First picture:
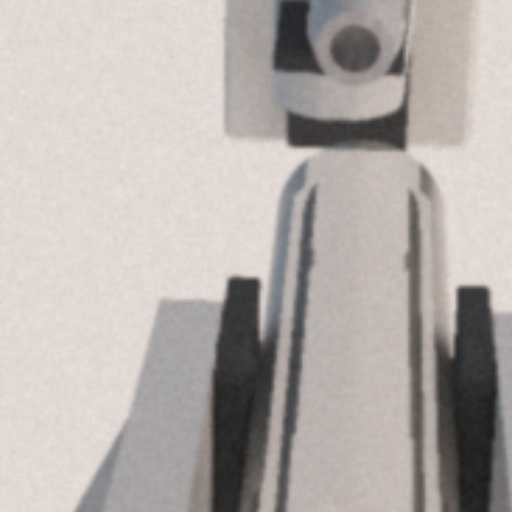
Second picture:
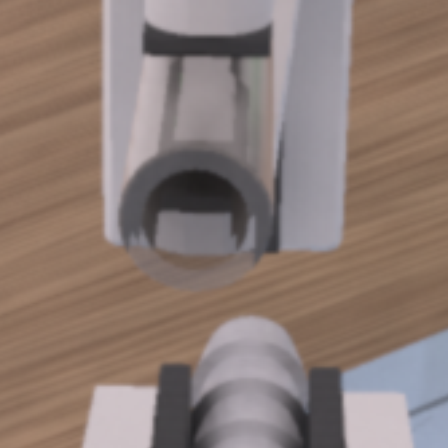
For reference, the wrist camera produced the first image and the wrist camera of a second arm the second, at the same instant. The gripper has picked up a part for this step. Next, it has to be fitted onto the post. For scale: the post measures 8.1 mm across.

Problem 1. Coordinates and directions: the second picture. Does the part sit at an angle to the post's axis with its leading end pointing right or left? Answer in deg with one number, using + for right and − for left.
0
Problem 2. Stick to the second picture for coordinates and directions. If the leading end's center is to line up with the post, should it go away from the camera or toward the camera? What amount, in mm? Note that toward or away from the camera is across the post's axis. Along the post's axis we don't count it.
Away, 0.9 mm
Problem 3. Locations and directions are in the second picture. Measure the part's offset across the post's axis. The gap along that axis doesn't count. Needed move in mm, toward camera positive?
-0.9 mm
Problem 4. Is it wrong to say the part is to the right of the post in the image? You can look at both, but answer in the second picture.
Yes
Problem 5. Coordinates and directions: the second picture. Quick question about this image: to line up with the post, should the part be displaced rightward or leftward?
It should be displaced rightward.
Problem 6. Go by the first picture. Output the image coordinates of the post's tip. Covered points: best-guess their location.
(355, 49)
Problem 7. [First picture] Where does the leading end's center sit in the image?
(361, 218)
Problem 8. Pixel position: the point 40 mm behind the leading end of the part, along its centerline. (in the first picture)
(350, 490)
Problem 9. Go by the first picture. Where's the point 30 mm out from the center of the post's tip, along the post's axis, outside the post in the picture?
(347, 190)
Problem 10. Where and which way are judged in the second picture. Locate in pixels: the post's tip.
(250, 358)
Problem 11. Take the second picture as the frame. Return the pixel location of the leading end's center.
(195, 220)
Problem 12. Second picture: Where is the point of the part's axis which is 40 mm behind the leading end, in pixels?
(208, 68)
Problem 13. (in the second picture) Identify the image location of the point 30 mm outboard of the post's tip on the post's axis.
(254, 206)
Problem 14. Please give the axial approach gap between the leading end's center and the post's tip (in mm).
23.9 mm
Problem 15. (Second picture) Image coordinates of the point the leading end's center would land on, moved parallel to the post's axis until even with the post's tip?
(184, 342)
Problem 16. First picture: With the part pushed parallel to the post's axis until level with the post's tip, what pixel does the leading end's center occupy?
(365, 104)
